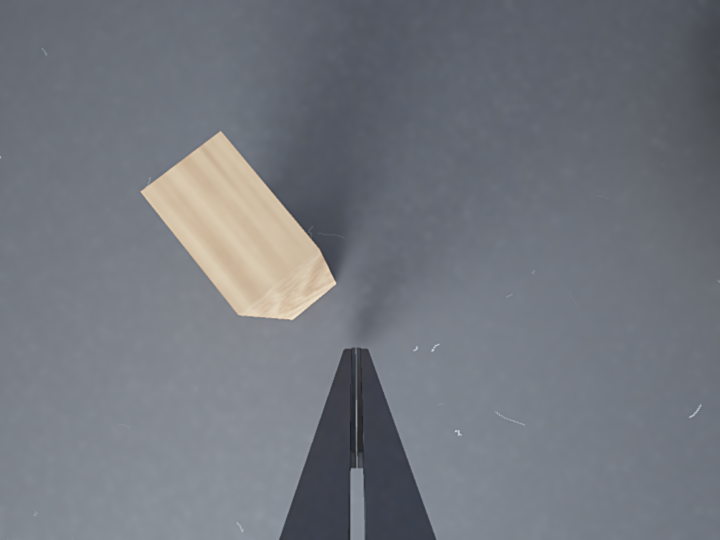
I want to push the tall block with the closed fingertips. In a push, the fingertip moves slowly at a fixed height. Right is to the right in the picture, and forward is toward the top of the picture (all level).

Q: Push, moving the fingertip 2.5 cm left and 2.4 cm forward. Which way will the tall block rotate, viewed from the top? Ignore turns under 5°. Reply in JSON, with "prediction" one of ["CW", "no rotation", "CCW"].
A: {"prediction": "CW"}

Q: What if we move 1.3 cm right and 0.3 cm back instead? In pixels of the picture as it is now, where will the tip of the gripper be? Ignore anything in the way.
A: (395, 364)

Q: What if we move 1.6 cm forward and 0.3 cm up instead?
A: (356, 306)

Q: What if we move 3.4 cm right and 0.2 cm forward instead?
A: (458, 347)
